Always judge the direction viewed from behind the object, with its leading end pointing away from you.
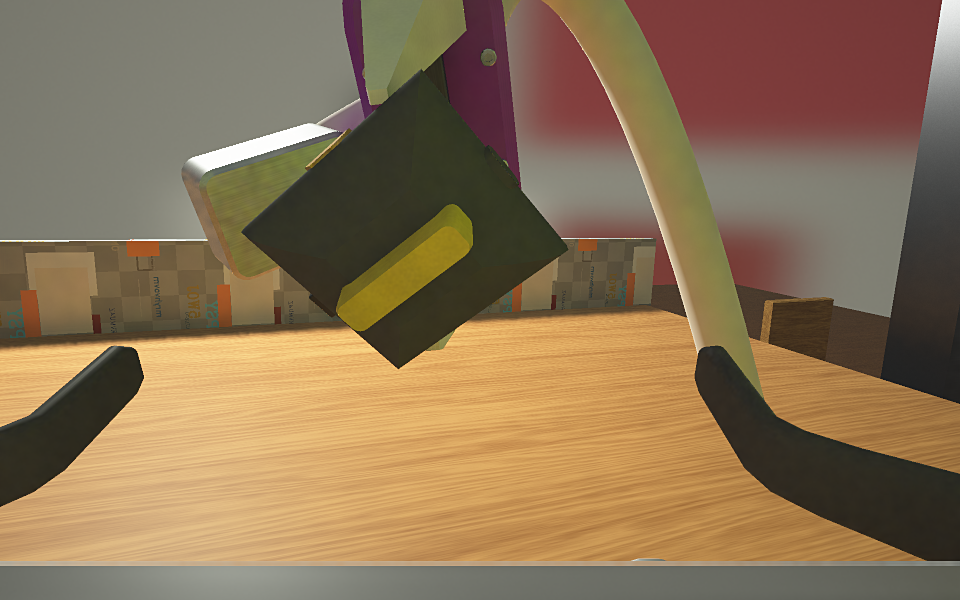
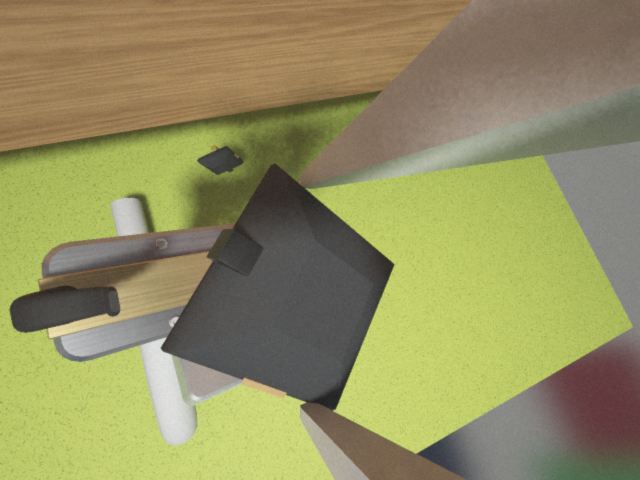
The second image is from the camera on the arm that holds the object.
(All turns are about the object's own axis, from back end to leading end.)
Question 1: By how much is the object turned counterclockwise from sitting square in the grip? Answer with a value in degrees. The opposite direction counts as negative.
-32

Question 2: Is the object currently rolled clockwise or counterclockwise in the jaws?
Clockwise
